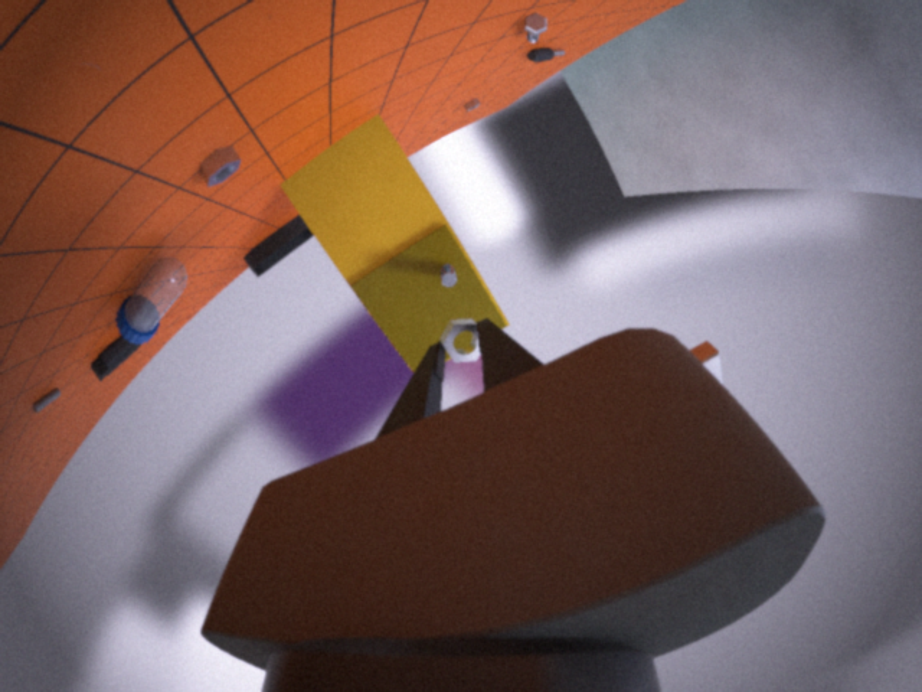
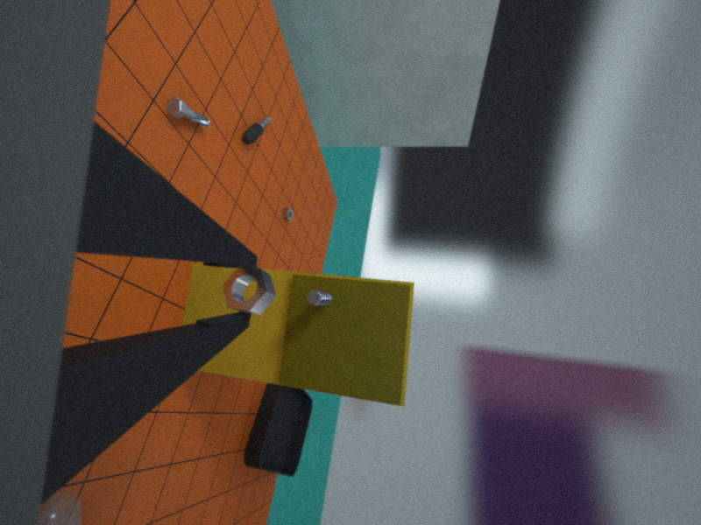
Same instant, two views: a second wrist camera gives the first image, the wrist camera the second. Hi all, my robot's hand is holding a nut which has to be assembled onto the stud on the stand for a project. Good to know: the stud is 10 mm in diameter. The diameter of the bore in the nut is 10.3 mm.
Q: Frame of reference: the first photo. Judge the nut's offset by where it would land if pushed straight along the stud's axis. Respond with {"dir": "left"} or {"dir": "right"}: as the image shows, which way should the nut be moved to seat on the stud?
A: {"dir": "left"}

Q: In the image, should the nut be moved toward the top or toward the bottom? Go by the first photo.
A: Top

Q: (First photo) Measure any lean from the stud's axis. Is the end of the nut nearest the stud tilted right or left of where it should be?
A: left

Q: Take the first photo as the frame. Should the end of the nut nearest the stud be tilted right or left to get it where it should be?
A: right

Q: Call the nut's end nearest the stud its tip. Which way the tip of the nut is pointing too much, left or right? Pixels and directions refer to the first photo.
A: It points too much to the left.
